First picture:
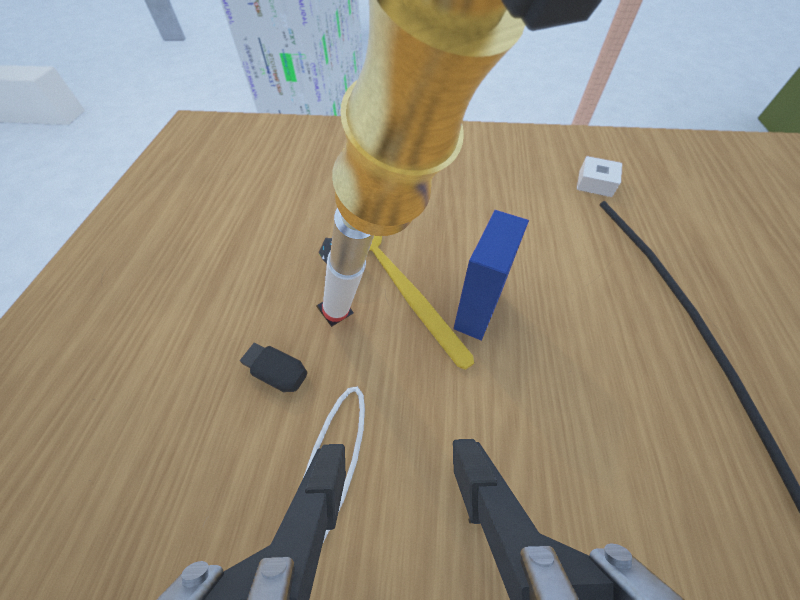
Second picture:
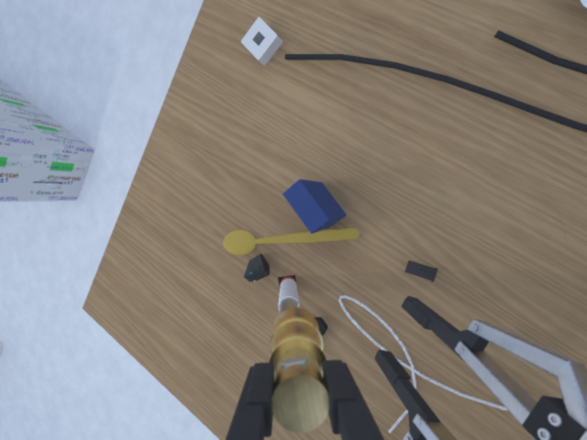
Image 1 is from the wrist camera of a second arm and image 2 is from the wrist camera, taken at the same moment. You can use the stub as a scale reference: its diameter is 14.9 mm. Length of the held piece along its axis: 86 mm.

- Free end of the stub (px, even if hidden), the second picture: (289, 323)
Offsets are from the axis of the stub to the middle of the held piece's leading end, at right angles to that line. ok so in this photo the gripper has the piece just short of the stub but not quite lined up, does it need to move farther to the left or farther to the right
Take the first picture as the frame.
farther to the left
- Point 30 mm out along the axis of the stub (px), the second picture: (289, 341)
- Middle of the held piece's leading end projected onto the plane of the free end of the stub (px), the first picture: (369, 222)
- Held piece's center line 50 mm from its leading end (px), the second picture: (297, 360)
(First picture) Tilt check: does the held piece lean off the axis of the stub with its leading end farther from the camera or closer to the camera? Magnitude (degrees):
Closer, 1.2 degrees
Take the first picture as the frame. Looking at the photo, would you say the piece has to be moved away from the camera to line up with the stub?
Yes
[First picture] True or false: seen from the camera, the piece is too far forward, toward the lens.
True
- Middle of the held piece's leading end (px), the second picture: (295, 326)
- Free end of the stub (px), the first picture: (357, 215)
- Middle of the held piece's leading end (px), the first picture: (376, 198)
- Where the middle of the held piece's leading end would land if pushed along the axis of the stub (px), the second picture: (294, 319)
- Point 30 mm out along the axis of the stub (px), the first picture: (370, 159)
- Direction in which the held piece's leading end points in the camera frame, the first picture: [-0.23, 0.30, 0.93]
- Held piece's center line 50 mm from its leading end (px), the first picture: (433, 38)
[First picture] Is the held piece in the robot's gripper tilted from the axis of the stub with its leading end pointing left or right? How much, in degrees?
Left, 1.4 degrees
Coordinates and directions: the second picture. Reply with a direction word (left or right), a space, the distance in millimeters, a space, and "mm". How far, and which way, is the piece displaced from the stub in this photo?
right 4 mm
